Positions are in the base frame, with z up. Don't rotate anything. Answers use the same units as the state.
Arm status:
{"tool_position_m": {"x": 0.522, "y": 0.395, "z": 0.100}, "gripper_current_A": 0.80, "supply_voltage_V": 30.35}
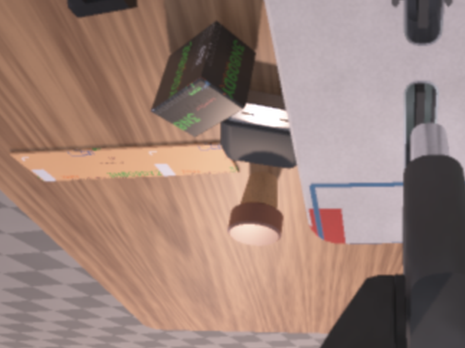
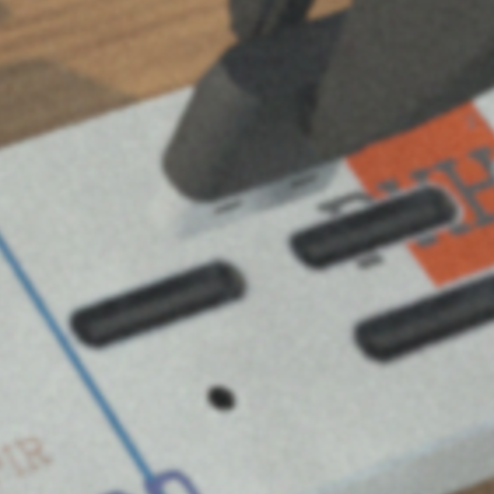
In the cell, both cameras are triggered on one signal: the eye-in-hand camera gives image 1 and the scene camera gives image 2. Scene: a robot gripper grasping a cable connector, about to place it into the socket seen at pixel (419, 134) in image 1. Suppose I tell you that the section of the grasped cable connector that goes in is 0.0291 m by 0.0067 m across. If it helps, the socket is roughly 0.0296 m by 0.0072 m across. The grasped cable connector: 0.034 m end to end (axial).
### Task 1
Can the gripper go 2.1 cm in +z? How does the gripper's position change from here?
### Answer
{"x": 0.000, "y": 0.000, "z": 0.021}
